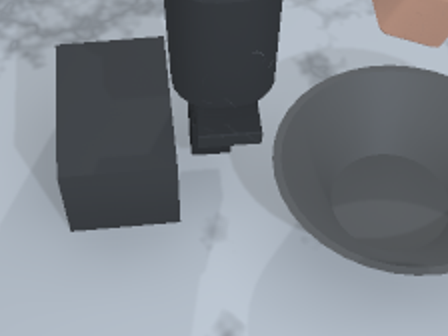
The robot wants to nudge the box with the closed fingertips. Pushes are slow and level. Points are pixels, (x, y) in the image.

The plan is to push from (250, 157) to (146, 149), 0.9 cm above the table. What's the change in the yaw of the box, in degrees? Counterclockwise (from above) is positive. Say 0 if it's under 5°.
0
